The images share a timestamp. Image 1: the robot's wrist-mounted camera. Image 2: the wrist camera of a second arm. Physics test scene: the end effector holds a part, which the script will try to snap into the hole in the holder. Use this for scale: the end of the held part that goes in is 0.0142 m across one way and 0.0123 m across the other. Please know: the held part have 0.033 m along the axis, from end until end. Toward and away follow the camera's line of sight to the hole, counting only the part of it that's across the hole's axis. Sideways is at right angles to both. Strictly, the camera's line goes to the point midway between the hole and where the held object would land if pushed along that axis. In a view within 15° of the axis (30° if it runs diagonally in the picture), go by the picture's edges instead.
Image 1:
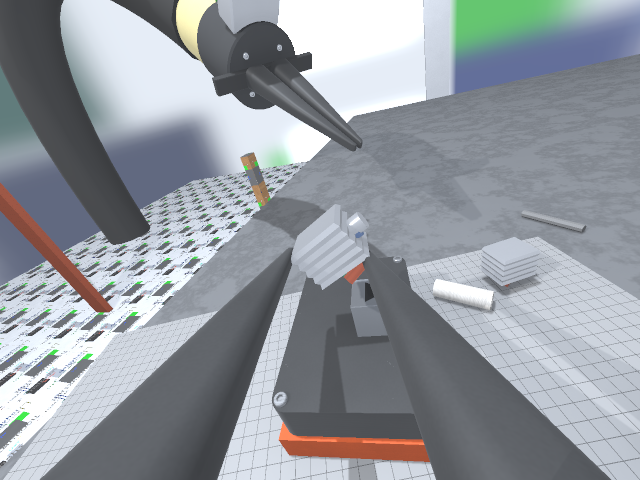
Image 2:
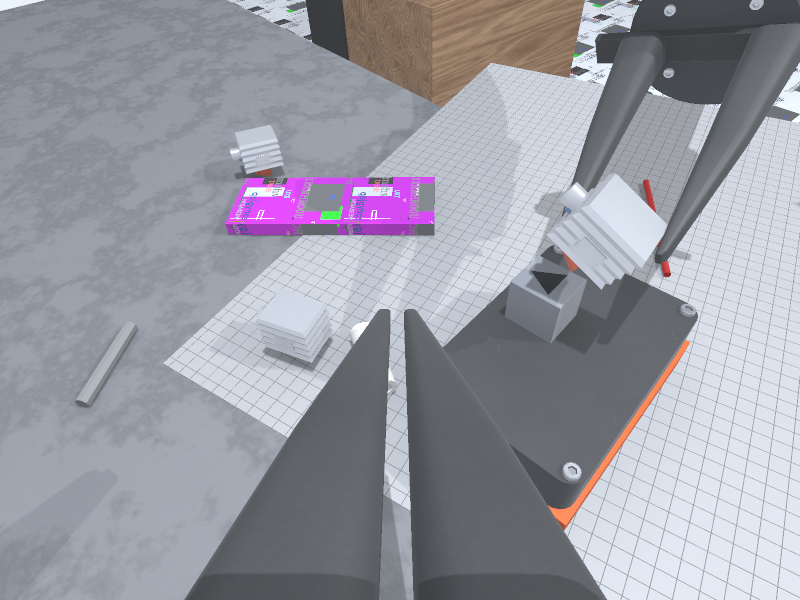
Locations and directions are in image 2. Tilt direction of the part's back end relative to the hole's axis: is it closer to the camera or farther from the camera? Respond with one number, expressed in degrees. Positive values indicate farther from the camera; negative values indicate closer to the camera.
-12

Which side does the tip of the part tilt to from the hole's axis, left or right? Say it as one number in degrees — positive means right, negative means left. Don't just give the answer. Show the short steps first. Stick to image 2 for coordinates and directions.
Tip at (571, 255)
30 mm back along its center line: (624, 220)
If it were straight, that would be at (588, 195)
The difference has a component of 41.3 px right
At about 2.91 px/mm, that's 41.3 / 2.91 = 14.2 mm
Its back end leans asin(14.2 / 30) = 28° that way, so its tip points left
=> -28
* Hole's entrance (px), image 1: (373, 291)
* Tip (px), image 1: (357, 272)
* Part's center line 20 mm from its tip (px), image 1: (331, 247)
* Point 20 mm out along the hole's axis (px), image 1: (368, 262)
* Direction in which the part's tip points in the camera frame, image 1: [0.68, 0.65, 0.33]
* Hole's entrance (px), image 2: (548, 280)
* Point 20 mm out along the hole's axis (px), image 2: (557, 245)
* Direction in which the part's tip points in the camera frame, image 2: [-0.34, 0.35, 0.87]
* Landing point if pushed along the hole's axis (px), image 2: (564, 283)
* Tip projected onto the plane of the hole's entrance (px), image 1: (362, 295)

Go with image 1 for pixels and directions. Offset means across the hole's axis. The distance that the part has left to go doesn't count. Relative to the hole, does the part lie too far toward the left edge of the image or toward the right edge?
It lies too far toward the left edge.
